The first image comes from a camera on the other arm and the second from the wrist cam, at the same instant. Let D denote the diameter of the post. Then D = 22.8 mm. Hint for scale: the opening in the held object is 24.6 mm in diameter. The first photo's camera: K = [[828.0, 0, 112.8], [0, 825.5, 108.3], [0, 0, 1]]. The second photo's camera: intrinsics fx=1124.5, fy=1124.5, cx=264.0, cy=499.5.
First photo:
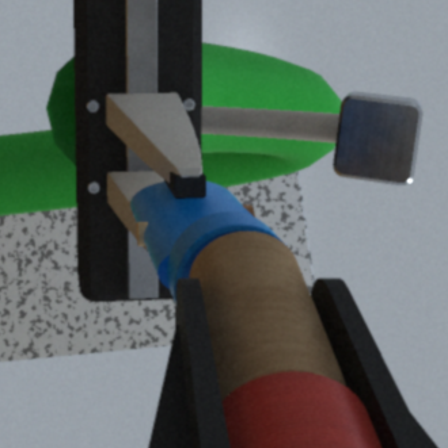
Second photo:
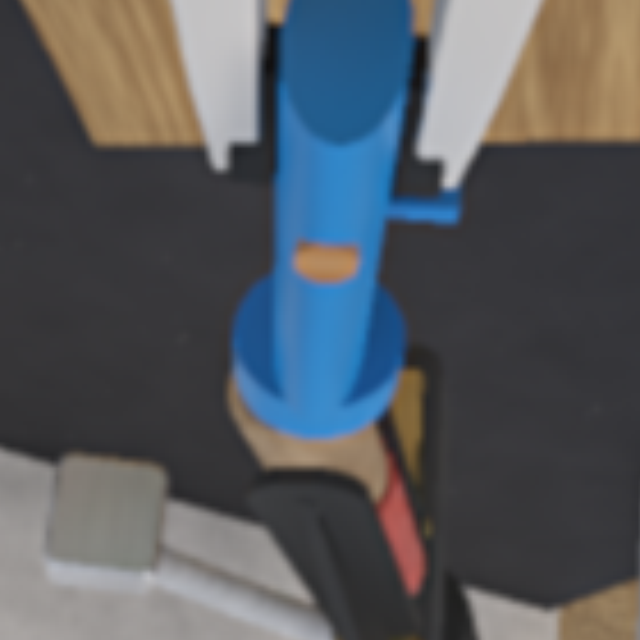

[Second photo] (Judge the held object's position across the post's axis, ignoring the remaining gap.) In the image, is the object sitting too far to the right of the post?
Yes
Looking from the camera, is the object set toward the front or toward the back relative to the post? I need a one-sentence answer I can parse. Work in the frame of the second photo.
It is set toward the front.
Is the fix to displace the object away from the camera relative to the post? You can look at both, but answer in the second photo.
Yes
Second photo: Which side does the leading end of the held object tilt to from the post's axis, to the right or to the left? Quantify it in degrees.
13.5° left
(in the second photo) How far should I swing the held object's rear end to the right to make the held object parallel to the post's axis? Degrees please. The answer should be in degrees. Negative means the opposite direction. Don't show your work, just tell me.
-13.5
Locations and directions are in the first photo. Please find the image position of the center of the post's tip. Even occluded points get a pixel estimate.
(243, 275)
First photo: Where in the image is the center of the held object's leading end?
(237, 285)
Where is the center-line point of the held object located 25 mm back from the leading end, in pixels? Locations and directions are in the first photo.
(213, 250)
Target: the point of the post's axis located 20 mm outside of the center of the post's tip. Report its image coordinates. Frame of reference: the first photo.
(230, 228)
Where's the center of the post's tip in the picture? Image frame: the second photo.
(290, 381)
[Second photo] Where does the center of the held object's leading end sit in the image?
(316, 367)
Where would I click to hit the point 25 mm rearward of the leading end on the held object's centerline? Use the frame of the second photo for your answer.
(324, 280)
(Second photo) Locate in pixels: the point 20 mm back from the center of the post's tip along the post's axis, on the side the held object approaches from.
(264, 325)
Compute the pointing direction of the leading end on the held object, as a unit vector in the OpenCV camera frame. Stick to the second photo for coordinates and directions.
[-0.01, 0.40, 0.91]
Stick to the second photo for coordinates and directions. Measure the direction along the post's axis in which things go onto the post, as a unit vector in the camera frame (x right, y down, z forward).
[0.22, 0.34, 0.91]
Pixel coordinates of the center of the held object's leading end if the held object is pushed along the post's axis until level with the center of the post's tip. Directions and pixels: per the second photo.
(320, 379)
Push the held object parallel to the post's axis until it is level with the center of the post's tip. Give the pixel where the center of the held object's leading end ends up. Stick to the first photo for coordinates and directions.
(240, 297)
